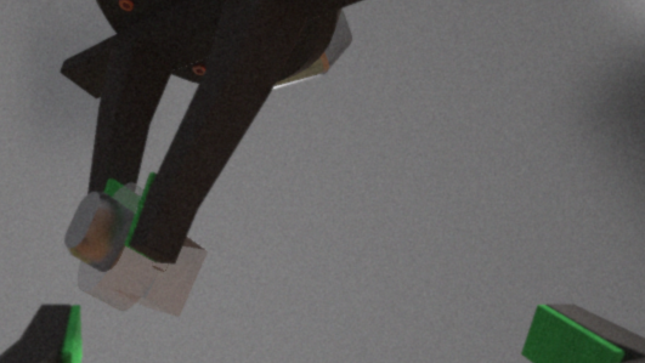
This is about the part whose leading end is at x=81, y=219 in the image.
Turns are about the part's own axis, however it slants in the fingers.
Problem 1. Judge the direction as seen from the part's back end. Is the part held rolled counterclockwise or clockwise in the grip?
Counterclockwise

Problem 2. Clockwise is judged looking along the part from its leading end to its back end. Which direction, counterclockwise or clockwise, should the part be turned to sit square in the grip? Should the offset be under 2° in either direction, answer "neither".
Counterclockwise

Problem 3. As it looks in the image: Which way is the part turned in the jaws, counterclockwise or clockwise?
Clockwise

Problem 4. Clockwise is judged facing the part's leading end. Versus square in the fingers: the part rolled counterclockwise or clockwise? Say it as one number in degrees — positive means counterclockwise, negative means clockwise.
-5.3
